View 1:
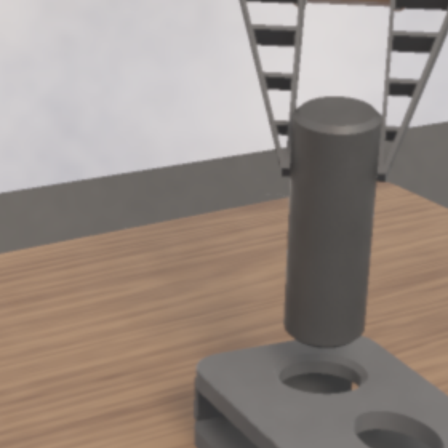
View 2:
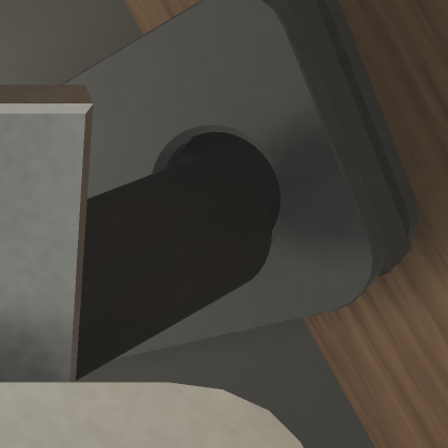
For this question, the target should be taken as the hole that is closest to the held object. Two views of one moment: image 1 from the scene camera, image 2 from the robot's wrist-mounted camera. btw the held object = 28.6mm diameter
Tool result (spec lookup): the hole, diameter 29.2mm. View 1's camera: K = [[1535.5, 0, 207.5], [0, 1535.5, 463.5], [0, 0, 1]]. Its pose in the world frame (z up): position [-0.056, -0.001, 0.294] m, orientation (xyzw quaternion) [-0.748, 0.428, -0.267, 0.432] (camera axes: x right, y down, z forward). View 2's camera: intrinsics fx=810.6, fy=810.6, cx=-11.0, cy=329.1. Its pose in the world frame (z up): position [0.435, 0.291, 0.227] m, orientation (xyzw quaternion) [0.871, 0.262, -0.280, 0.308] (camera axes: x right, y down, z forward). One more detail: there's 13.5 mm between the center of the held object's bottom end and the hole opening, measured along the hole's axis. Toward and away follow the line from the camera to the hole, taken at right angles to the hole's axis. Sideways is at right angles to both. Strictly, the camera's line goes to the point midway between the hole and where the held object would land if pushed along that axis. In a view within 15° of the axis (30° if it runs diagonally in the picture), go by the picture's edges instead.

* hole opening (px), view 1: (320, 373)
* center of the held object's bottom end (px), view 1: (323, 329)
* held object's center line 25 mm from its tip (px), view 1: (327, 266)
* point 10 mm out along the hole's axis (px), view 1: (322, 347)
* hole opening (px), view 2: (214, 198)
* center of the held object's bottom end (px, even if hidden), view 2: (214, 223)
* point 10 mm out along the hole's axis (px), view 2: (192, 211)
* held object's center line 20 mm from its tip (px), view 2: (157, 250)
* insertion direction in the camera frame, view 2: [0.65, -0.39, 0.65]
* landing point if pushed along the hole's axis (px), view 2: (243, 204)
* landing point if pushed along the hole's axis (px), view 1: (321, 364)
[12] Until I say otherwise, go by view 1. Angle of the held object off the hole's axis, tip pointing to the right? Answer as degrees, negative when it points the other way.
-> 0.4
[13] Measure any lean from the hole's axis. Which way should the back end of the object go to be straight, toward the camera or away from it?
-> Away from the camera, by 6.5°.
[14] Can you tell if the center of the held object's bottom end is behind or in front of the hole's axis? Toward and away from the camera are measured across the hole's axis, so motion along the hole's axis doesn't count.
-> behind
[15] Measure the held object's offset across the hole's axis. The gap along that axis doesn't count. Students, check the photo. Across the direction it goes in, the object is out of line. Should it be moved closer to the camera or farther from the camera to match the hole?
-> Closer
